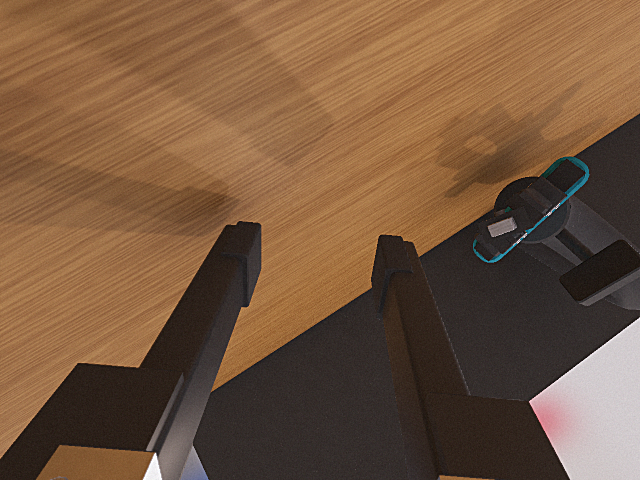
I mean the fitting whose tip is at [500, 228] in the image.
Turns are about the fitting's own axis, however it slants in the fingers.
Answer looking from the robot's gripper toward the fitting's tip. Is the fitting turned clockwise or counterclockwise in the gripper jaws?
Counterclockwise

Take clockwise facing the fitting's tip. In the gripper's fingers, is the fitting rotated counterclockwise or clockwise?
Clockwise

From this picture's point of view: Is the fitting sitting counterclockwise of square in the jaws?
No

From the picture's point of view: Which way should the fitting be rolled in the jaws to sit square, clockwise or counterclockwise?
Counterclockwise

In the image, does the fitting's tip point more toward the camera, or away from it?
Toward
